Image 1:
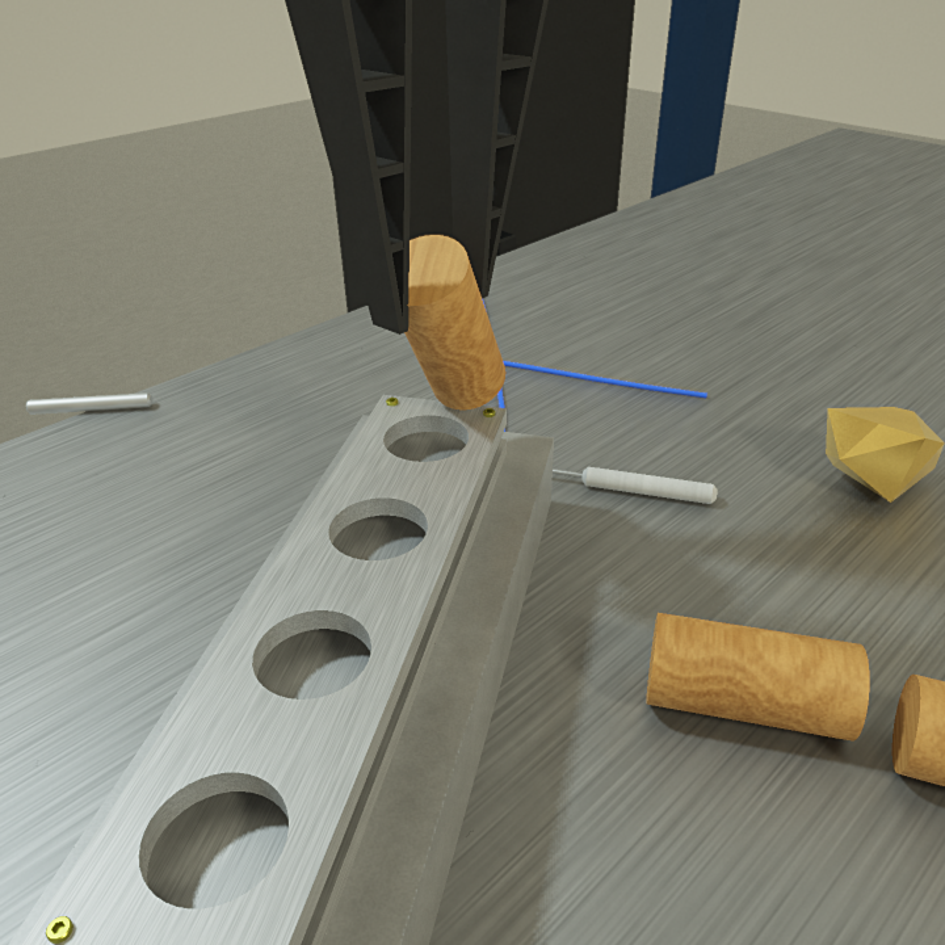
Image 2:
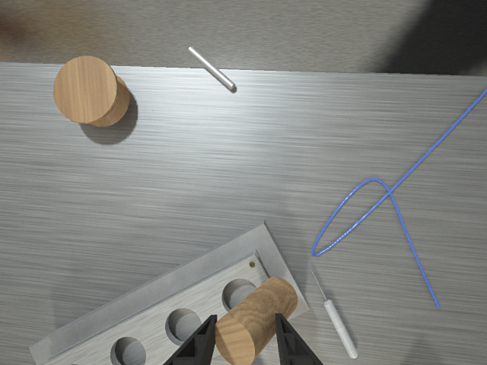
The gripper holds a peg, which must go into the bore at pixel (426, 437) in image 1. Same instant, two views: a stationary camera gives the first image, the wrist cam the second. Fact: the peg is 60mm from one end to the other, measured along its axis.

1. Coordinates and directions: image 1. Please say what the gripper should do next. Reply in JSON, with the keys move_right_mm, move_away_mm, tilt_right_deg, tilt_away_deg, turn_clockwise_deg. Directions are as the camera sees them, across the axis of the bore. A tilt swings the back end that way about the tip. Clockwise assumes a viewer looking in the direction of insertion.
{"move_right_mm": -16.3, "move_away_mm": -25.9, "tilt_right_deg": 13, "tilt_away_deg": 26, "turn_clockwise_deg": 0}
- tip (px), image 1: (468, 377)
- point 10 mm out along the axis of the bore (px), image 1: (424, 413)
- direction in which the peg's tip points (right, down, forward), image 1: [0.23, 0.47, 0.86]
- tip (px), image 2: (279, 295)
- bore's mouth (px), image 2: (240, 298)
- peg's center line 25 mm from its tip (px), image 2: (263, 311)
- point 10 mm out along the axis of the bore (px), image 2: (239, 303)
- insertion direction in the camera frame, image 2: [0.09, 0.03, 1.00]
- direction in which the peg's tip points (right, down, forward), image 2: [0.54, -0.10, 0.83]
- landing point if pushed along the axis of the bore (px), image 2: (279, 291)
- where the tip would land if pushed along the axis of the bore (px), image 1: (468, 399)
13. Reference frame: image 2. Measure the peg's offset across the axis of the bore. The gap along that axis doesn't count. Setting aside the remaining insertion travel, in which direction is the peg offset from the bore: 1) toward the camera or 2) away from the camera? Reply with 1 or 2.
1
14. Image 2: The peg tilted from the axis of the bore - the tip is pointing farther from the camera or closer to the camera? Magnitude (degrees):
11° closer
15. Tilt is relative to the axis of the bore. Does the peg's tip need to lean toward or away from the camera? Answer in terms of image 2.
It needs to lean away from the camera.
